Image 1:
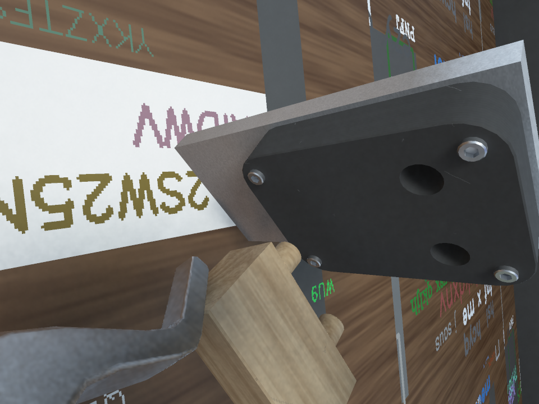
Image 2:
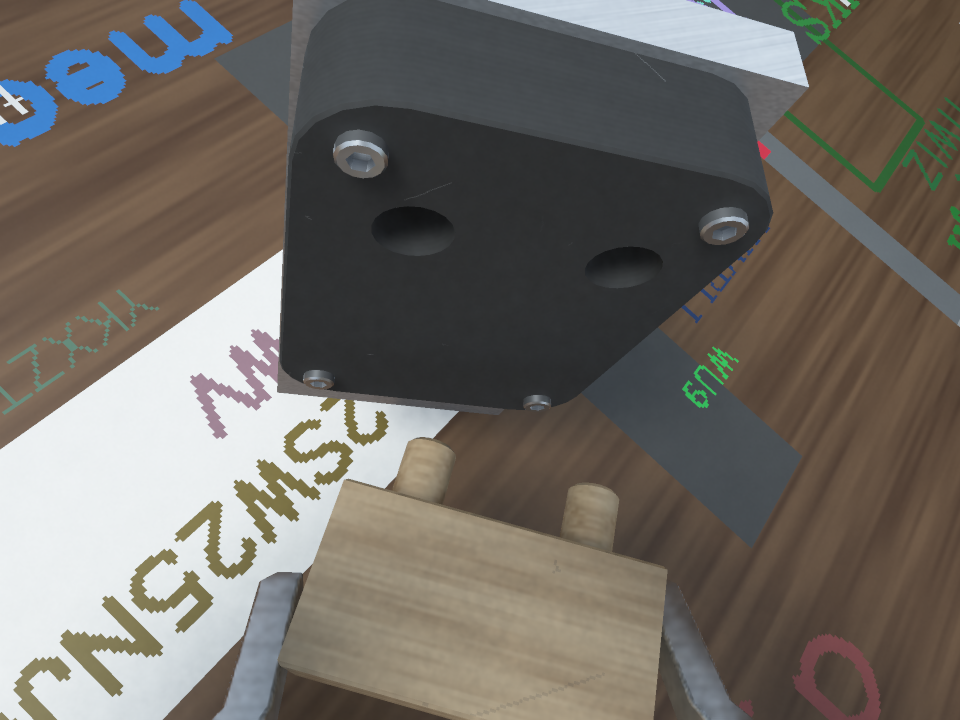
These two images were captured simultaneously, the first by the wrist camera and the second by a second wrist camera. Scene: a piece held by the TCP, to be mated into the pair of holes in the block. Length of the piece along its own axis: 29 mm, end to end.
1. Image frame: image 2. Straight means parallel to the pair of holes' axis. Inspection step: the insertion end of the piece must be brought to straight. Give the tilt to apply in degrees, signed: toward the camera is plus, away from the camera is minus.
7°
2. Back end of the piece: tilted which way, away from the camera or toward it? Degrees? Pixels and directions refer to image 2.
Toward the camera, 7°
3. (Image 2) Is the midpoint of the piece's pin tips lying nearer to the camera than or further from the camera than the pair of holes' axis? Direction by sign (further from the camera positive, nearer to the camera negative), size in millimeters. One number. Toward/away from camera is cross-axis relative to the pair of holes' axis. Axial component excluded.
+30
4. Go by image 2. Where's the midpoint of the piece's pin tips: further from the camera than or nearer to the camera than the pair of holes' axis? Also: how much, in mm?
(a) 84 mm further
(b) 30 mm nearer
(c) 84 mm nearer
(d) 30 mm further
d
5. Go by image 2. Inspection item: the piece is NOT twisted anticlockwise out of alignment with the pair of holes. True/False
False
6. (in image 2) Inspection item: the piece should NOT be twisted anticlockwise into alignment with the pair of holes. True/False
True
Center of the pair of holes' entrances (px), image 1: (436, 220)
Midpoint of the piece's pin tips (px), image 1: (311, 287)
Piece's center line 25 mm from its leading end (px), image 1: (255, 372)
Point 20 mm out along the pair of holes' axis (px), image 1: (414, 306)
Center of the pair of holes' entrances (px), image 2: (522, 251)
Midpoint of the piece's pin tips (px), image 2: (513, 469)
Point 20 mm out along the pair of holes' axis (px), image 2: (528, 449)
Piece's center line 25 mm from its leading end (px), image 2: (465, 675)
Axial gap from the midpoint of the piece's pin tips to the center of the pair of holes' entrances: 14 mm
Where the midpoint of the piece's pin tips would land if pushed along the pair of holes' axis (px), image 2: (511, 372)
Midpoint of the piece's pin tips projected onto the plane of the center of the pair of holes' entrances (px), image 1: (331, 244)
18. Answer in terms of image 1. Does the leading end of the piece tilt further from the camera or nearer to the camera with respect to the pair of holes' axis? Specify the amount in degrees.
Further, 14°
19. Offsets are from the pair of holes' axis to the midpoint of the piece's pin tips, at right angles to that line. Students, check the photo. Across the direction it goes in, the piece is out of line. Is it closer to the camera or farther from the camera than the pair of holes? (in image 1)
Farther
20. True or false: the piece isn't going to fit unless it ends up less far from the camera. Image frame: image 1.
True
